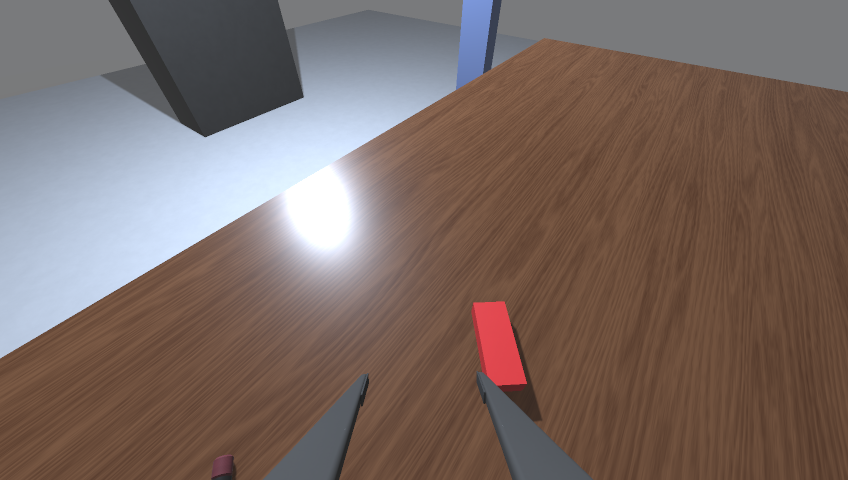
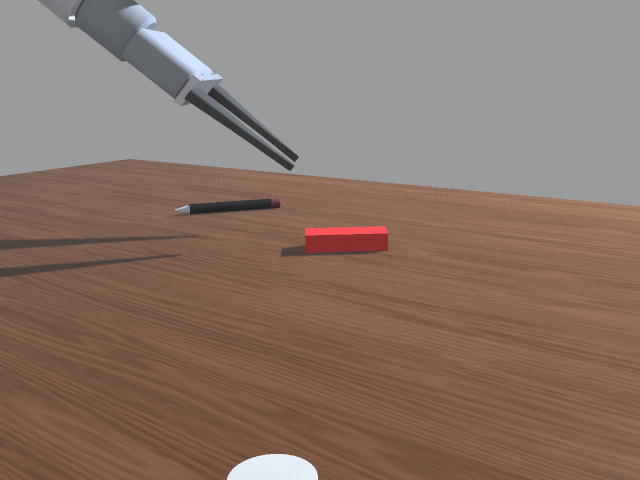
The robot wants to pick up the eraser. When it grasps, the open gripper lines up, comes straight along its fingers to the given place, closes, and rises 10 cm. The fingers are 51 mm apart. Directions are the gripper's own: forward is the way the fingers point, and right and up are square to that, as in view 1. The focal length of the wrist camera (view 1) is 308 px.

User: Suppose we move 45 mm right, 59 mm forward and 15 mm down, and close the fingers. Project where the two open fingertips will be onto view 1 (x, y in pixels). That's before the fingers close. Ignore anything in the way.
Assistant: [450, 348] and [526, 347]

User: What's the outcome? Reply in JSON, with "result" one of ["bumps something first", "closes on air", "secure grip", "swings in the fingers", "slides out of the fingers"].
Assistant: {"result": "secure grip"}

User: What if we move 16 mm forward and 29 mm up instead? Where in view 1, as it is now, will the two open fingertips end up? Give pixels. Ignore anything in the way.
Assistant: [372, 308] and [471, 306]

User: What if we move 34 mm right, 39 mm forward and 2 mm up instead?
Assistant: [436, 337] and [521, 336]
